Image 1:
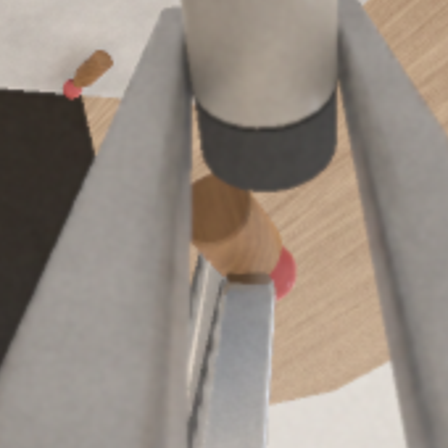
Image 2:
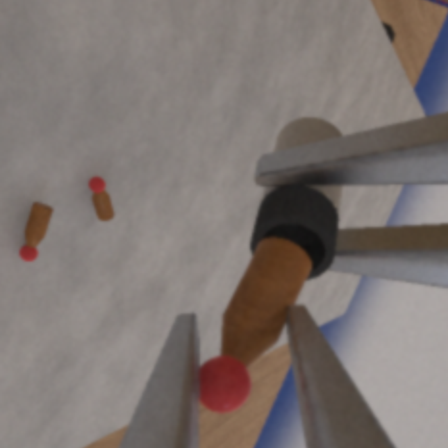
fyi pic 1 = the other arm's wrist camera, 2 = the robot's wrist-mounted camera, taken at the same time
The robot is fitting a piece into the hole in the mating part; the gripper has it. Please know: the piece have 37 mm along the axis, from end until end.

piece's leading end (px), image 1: (212, 207)
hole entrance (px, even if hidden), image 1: (269, 140)
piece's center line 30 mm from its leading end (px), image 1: (264, 268)
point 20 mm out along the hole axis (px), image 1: (275, 227)
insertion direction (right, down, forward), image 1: [-0.02, -0.78, -0.62]
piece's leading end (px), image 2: (285, 254)
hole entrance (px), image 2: (292, 249)
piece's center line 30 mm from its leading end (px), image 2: (226, 376)
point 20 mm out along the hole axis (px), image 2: (281, 310)
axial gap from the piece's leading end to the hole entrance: 0.013 m
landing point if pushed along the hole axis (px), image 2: (293, 217)
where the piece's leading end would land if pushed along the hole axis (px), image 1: (205, 150)

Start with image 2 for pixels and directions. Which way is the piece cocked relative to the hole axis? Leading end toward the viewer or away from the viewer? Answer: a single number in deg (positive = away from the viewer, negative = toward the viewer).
-17

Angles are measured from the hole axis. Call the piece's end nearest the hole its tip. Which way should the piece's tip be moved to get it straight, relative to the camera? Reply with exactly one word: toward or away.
away

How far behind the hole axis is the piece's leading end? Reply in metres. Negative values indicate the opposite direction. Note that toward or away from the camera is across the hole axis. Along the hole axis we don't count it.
-0.009

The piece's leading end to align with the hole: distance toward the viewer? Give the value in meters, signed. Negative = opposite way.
-0.009

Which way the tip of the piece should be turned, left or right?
It should be turned to the left.
